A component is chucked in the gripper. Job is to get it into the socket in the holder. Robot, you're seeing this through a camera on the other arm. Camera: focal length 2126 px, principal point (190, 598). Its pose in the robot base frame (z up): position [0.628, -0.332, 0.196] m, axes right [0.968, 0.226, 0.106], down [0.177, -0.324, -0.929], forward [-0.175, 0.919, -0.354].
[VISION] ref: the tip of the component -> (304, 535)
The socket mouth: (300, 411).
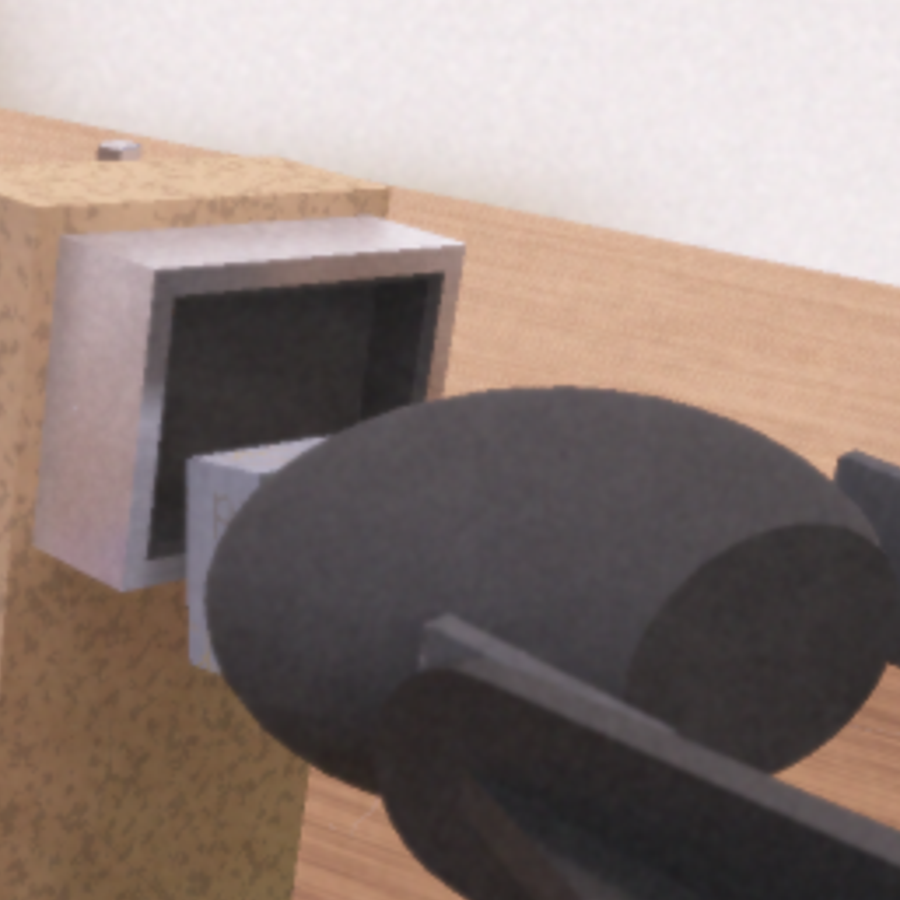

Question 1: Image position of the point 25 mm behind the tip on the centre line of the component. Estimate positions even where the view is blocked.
(506, 587)
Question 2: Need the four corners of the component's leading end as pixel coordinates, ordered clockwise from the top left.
(187, 459), (412, 424), (408, 604), (188, 655)
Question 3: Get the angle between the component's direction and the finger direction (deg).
14
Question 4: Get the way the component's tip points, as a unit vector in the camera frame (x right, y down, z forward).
[-0.63, -0.19, 0.75]
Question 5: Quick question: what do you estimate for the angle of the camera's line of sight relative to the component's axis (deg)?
44
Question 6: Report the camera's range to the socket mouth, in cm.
19.5 cm
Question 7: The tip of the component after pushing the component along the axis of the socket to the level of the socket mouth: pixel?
(280, 525)
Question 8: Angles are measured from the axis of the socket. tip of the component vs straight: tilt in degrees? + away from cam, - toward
+6°
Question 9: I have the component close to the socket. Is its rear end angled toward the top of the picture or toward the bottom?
Top
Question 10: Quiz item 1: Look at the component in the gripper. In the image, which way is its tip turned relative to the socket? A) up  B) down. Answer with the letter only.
B
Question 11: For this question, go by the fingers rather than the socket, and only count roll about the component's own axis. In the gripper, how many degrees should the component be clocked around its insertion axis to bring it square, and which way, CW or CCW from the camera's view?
5° CCW
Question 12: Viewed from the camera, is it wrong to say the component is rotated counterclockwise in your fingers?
Yes
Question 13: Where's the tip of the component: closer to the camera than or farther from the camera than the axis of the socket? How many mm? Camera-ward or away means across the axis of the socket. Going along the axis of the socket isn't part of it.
3.6 mm farther
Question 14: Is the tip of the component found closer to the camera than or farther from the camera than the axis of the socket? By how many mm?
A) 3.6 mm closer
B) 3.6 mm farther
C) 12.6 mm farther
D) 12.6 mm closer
B
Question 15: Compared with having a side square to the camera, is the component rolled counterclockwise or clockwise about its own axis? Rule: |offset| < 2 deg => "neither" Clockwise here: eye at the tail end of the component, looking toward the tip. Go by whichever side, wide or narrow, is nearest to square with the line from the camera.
Counterclockwise
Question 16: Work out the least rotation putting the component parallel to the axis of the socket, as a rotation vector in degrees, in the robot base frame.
[5, 7, 3]
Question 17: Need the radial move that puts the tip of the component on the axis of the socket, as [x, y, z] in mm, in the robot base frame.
[0.4, 0.6, 10.9]
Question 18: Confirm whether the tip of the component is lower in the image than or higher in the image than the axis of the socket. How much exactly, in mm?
10.4 mm lower
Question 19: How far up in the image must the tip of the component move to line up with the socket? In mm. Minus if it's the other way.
10.4
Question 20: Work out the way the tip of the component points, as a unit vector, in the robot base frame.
[-0.78, 0.61, -0.15]
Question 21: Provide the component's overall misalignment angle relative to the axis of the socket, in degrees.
9
